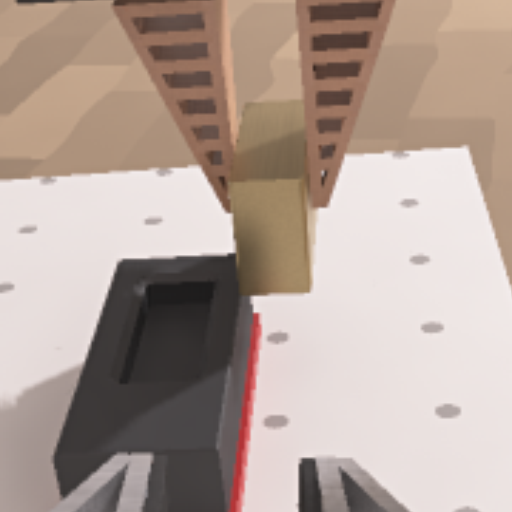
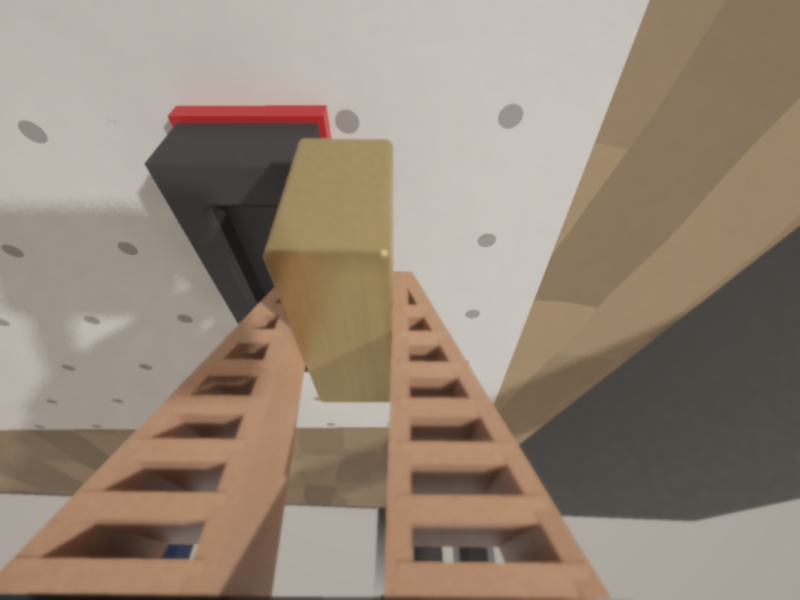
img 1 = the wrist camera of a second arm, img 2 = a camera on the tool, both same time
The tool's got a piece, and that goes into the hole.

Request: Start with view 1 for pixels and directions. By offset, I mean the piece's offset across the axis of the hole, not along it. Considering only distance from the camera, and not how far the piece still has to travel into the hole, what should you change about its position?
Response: Move it closer to the camera

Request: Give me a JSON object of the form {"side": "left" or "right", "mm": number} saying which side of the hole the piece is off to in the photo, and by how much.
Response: {"side": "right", "mm": 31.1}

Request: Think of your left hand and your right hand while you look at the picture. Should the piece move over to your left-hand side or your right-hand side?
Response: It should move over to the left-hand side.
